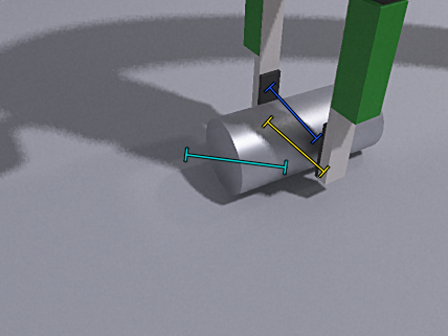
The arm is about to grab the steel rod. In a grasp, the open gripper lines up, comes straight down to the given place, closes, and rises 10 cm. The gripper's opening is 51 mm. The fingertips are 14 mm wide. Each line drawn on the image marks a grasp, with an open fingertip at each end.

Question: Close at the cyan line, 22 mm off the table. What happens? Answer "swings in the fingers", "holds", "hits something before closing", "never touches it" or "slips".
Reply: hits something before closing
